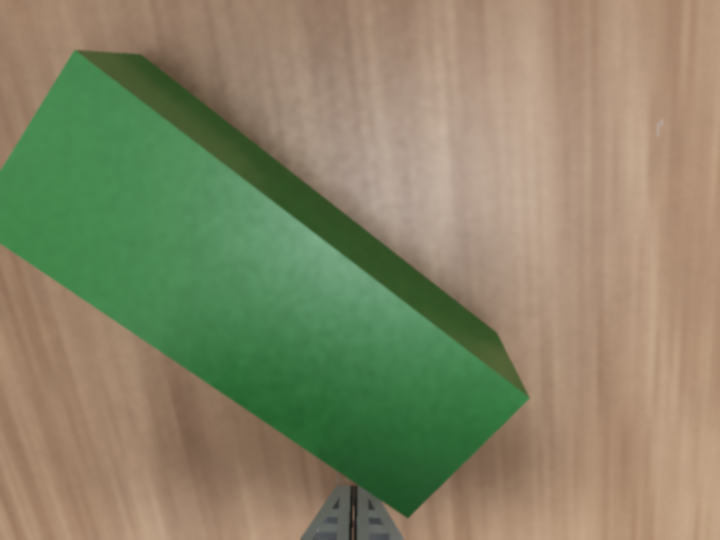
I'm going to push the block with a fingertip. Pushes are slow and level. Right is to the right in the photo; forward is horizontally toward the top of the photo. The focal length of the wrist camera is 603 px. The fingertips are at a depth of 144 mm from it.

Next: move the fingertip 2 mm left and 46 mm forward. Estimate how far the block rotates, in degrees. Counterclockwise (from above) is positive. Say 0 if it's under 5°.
30

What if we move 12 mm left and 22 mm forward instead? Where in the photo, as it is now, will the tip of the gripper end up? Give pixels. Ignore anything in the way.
(300, 429)

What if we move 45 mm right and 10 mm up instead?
(553, 538)
